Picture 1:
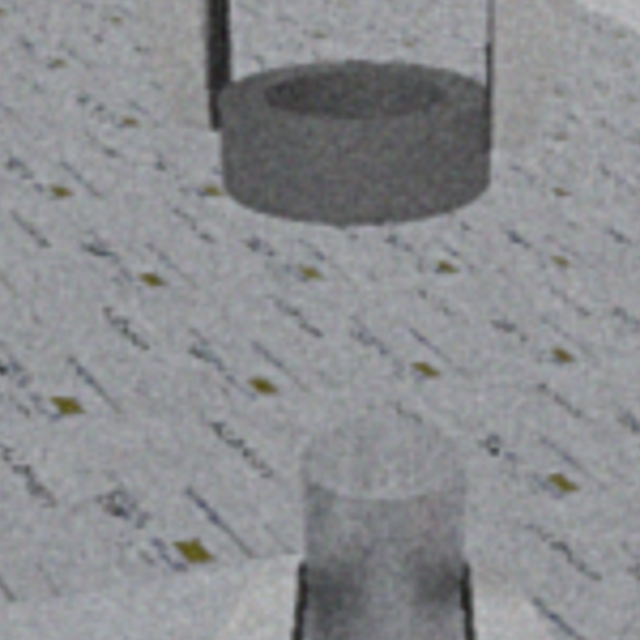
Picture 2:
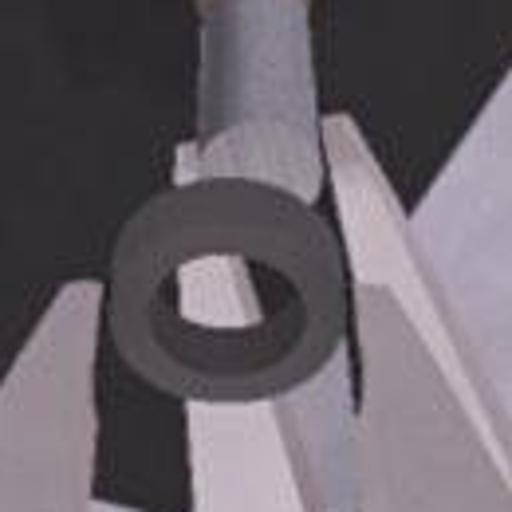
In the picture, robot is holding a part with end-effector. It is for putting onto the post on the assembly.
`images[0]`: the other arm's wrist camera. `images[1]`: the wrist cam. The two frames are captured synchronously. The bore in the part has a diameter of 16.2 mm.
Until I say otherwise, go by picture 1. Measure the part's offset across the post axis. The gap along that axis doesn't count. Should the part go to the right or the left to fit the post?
It should go to the right.

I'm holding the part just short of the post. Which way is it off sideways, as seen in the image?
Left.

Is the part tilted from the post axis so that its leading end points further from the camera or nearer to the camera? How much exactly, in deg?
0 degrees

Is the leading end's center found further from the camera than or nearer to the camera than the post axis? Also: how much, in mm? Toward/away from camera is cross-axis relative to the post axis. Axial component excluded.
6 mm further
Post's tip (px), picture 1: (383, 456)
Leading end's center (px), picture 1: (356, 180)
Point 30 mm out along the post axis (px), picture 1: (383, 148)
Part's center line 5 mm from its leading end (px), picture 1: (355, 127)
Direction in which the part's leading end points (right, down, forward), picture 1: [0.00, 0.92, 0.39]
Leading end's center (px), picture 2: (227, 269)
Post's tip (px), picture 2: (258, 176)
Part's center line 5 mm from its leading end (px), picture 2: (227, 298)
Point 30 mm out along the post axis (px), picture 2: (262, 333)
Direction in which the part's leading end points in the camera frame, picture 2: [-0.03, -0.45, 0.89]
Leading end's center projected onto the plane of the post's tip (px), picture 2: (228, 142)
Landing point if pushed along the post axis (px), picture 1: (357, 428)
